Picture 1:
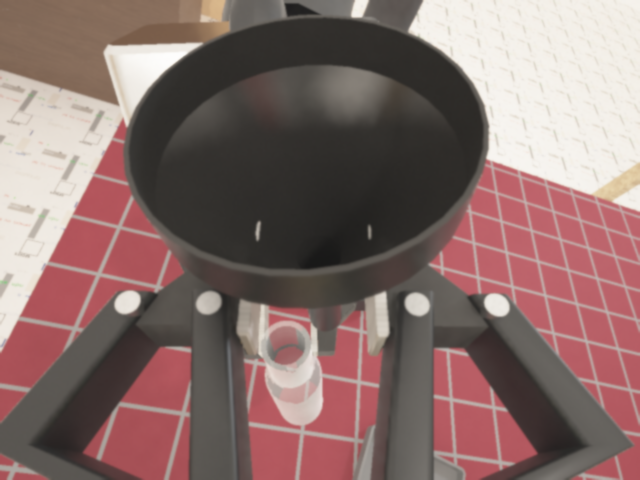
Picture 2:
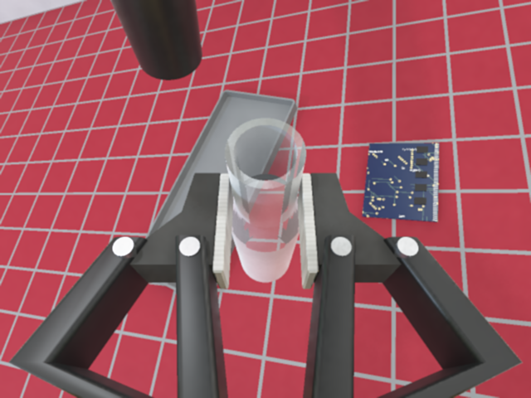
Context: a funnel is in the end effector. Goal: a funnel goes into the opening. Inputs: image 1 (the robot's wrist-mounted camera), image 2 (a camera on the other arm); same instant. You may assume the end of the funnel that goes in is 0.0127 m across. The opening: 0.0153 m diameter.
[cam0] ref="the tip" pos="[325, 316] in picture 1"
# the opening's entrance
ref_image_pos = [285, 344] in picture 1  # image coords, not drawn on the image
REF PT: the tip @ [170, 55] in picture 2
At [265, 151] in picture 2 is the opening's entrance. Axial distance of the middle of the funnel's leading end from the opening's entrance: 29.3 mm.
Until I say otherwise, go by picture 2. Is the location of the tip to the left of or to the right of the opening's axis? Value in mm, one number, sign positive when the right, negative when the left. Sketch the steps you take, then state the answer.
Tip at [170, 55], opening at [265, 151]
Gap along the axis ≈ 29.3 mm
Pushed straight in, it lands at [202, 149]
Its miss has a component of 62.2 px to the left
Scale that way ≈ 4.19 px/mm
Offset = 62.2 / 4.19 = 14.8 mm
Answer: -14.8
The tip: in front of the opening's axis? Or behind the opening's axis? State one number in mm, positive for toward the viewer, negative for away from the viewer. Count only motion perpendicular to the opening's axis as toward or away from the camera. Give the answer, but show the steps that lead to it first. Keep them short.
Picture 2: tip at [170, 55], opening at [265, 151]
Picture 1: tip at [325, 316], opening at [285, 344]
Let g be the gap along the axis, d the offset away from picture 2's camera, and s the offset to the right in picture 2
s ≈ -14.8 mm
In picture 2 it looks 15.3 mm out along the axis: 0.5 g + 0.85 d + 0.15 s = 15.3
In picture 1 it looks 5.1 mm out along the axis: 0.31 g - 0.95 d + 0.06 s = 5.1
Solving: g = 29.4 mm, d = 3.3 mm
Answer: -3.3
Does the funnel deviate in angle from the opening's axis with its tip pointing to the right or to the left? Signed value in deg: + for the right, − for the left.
-2
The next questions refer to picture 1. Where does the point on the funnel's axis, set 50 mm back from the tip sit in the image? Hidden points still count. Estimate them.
[316, 232]
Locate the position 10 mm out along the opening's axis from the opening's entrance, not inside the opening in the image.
[283, 336]
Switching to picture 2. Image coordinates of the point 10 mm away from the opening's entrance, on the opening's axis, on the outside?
[265, 127]
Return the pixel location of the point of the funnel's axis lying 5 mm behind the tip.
[163, 28]
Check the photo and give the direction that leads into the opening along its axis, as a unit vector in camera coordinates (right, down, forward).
[0.00, 0.38, 0.92]
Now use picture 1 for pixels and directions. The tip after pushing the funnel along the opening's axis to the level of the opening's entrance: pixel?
[325, 344]
